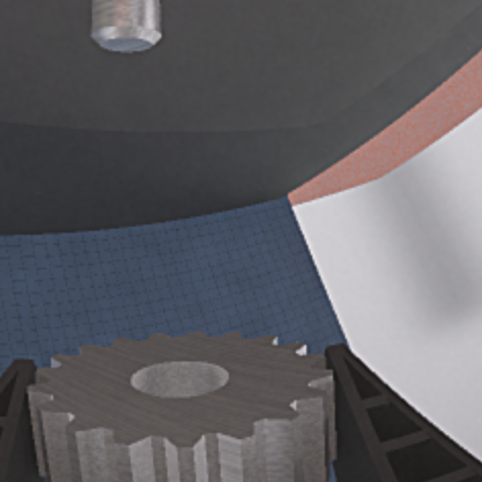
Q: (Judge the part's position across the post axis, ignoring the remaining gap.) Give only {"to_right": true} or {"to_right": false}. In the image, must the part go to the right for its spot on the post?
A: {"to_right": false}
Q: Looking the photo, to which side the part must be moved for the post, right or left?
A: Left
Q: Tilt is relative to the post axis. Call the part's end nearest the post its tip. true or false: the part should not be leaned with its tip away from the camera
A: false
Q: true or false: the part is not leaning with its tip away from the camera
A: true
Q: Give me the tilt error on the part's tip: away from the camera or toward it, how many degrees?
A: Toward the camera, 8°
